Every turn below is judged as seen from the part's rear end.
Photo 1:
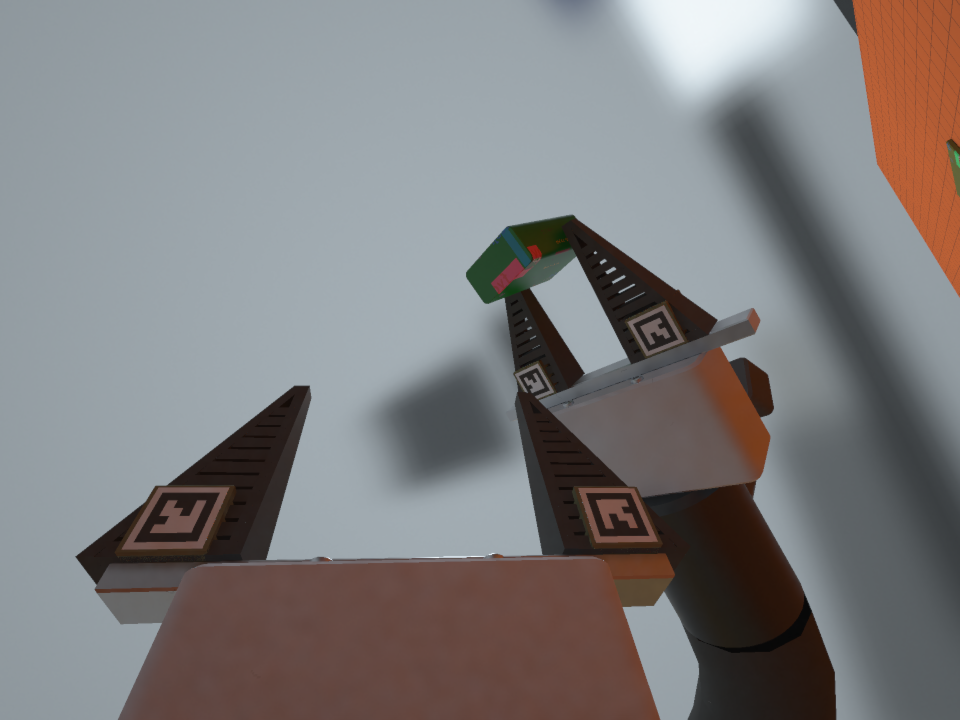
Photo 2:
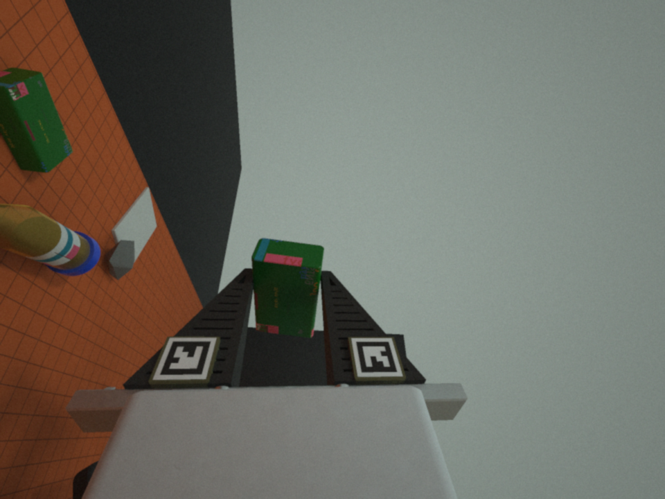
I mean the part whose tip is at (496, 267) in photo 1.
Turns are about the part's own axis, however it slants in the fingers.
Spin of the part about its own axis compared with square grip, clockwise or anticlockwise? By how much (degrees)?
clockwise, 8.7 degrees
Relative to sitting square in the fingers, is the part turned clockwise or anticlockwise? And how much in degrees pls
clockwise, 8.7 degrees
